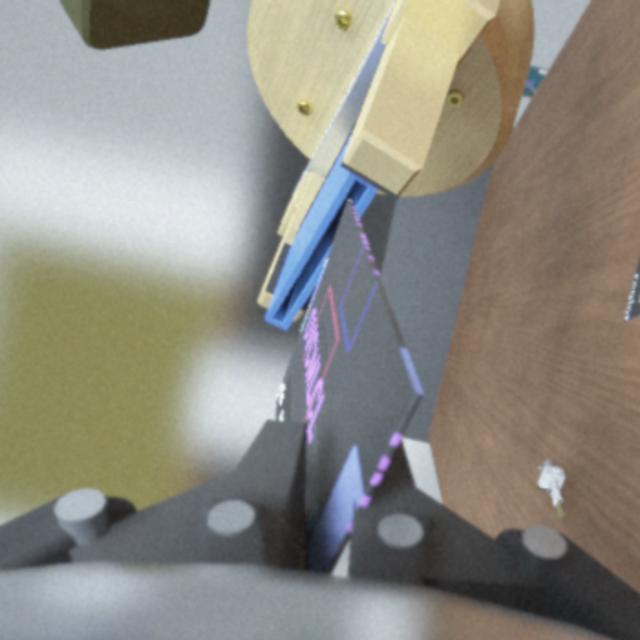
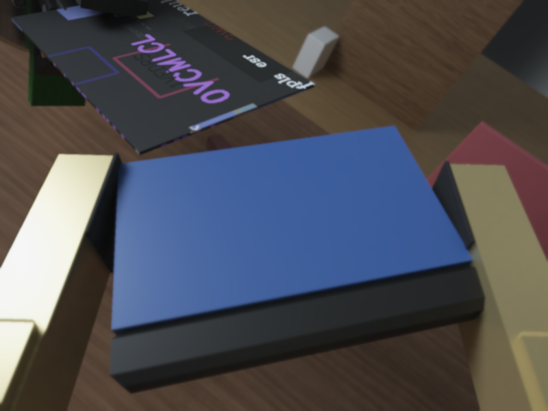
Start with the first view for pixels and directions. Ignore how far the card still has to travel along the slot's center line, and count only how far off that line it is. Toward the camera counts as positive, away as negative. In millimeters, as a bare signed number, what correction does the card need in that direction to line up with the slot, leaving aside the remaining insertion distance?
-2.6

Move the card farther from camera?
Yes

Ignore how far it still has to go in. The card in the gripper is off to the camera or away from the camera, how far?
To the camera, 2.6 mm.

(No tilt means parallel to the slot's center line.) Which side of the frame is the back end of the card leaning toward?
Right

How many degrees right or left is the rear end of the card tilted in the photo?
8° right.

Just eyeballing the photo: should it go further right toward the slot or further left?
It should go further left.

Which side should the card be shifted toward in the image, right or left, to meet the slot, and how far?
Left, 2.7 mm

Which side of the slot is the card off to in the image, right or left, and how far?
Right, 2.7 mm

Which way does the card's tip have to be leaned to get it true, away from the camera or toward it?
Toward

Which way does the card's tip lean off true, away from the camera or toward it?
Away

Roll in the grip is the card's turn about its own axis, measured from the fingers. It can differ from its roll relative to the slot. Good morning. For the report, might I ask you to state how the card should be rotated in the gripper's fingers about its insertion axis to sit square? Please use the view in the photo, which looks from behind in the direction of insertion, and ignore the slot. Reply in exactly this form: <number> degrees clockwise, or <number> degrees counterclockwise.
17 degrees counterclockwise

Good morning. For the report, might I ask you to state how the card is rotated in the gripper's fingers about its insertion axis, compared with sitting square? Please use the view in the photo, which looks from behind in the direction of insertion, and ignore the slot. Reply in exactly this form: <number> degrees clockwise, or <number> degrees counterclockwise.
17 degrees clockwise

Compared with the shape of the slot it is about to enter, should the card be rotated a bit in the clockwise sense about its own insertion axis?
Yes

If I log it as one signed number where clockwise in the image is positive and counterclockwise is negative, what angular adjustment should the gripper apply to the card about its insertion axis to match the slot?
7°
